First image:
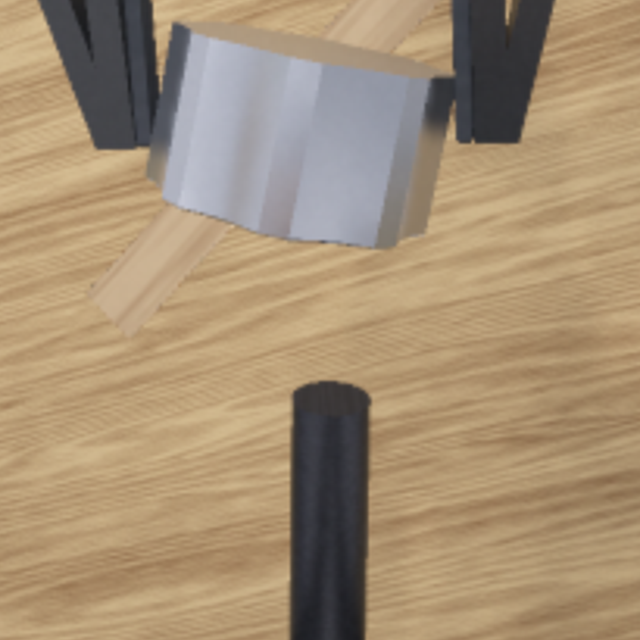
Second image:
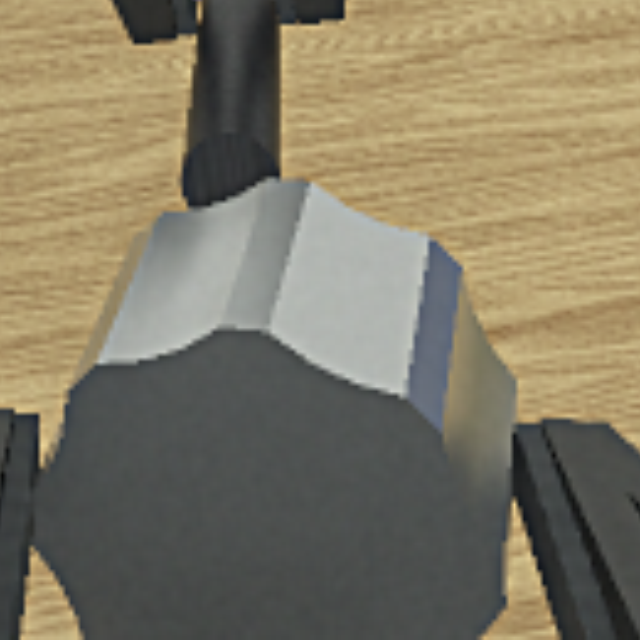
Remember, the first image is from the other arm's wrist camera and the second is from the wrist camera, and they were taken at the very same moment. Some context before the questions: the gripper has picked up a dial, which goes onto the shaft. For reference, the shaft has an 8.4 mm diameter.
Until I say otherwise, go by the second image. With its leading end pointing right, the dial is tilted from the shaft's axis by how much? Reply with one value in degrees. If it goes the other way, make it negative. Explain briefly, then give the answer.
Leading end at [302, 374]
10 mm back along its center line: [277, 471]
If it were straight, that would be at [303, 465]
The difference has a component of 25.8 px left
At about 15.12 px/mm, that's 25.8 / 15.12 = 1.7 mm
Its tail end leans asin(1.7 / 10) = 10° that way, so its leading end points right
=> 10

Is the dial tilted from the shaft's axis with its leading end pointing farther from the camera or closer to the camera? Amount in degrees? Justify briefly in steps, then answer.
If it were straight, the dial would be seen about 33° from end-on
It's seen about 37° from end-on
Its tail end leans 37 - 33 = 4° farther from the camera, so its leading end points closer to the camera
=> Closer, 4 degrees

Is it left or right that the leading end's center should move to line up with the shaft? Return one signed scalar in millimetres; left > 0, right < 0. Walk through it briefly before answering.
Leading end at [302, 374], shaft at [230, 181]
Gap along the axis ≈ 19.8 mm
Pushed straight on, it lands at [299, 229]
Its miss has a component of 69.2 px right
Scale that way ≈ 12.07 px/mm
Offset = 69.2 / 12.07 = 5.7 mm
=> 5.7

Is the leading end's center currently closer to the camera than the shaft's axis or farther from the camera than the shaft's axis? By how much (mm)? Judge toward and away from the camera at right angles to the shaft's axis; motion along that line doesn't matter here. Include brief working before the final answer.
The second image: leading end at [302, 374], shaft at [230, 181]
The first image: leading end at [284, 204], shaft at [331, 398]
Let g be the gap along the axis, d the offset away from the second image's camera, and s the offset to the right in the second image
s ≈ 5.7 mm
In the second image it looks 12.4 mm out along the axis: 0.46 g + 0.89 d - 0.03 s = 12.4
In the first image it looks 19.8 mm out along the axis: 0.91 g + 0.42 d + 0.04 s = 19.8
Solving: g = 19.7 mm, d = 4.0 mm
=> Farther, 4.0 mm
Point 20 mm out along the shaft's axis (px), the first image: [333, 214]
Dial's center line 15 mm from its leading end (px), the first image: [310, 67]
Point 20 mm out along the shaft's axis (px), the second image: [223, 320]
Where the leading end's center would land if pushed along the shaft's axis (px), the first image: [282, 378]

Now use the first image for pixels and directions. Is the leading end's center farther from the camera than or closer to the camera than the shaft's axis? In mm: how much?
Farther, 4.5 mm

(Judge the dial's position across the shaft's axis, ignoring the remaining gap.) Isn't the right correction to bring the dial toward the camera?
Yes

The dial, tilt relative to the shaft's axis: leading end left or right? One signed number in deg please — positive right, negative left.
-10

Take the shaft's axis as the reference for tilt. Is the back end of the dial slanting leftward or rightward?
It slants rightward.
